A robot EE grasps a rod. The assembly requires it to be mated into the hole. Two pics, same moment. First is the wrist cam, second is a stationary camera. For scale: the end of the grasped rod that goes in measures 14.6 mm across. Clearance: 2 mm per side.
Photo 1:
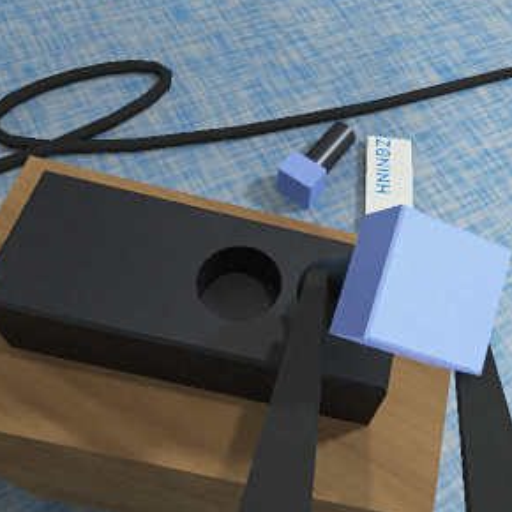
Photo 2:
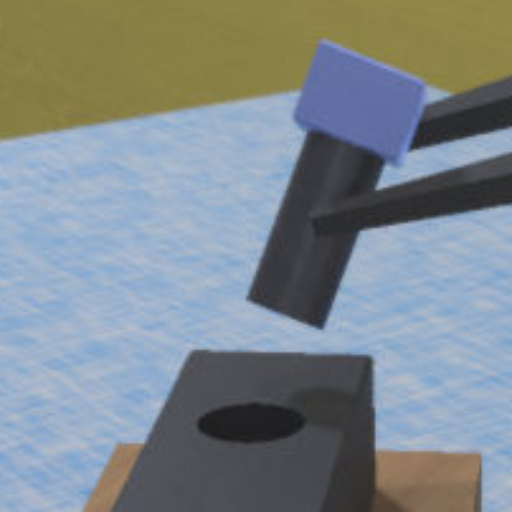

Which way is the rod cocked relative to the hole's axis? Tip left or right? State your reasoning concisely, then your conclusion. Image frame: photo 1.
Tip at [331, 292]
30 mm back along its center line: [394, 292]
If it were straight, that would be at [350, 215]
The difference has a component of 49.9 px right
At about 6.01 px/mm, that's 49.9 / 6.01 = 8.3 mm
Its rear end leans asin(8.3 / 30) = 16° that way, so its tip points left
Answer: Left
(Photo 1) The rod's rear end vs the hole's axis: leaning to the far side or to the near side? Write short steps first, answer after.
Tip at [331, 292]
30 mm back along its center line: [394, 292]
If it were straight, that would be at [350, 215]
The difference has a component of 61.5 px to the near side
At about 5.28 px/mm, that's 61.5 / 5.28 = 11.6 mm
Its rear end leans asin(11.6 / 30) = 23° that way, so its tip points to the far side
Answer: Near side
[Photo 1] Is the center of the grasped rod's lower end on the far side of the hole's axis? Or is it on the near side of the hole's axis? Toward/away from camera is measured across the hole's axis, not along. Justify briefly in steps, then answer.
Photo 1: tip at [331, 292], hole at [239, 282]
Photo 2: tip at [284, 315], hole at [251, 422]
Let g be the gap along the axis, d the offset away from photo 1's camera, and s the offset to the right in photo 1
s ≈ 19.4 mm
In photo 1 it looks -2.8 mm out along the axis: 0.44 g + 0.89 d - 0.13 s = -2.8
In photo 2 it looks 18.8 mm out along the axis: 0.93 g + 0.36 s = 18.8
Solving: g = 12.7 mm, d = -6.6 mm
Answer: Near side
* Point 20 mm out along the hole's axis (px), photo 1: [238, 237]
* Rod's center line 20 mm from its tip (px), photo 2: [324, 208]
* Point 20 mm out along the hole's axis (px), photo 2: [245, 311]
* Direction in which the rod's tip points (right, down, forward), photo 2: [-0.37, 0.92, 0.12]
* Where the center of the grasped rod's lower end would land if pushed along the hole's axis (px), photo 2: [287, 382]
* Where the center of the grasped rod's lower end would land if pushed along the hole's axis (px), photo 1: [325, 317]
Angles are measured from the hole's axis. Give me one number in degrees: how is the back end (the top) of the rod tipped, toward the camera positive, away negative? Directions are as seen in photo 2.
-18°
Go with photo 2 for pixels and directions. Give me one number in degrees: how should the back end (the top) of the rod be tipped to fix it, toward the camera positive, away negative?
+18°
